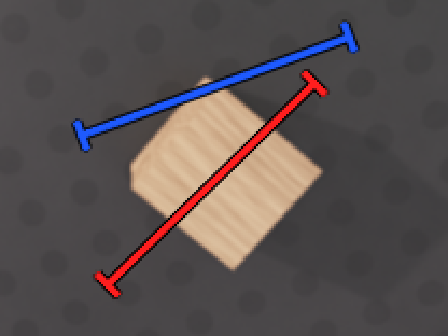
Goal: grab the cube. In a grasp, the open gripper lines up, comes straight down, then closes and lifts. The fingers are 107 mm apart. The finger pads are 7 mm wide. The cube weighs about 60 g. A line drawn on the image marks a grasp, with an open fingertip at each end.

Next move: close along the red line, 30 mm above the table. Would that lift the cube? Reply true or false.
true
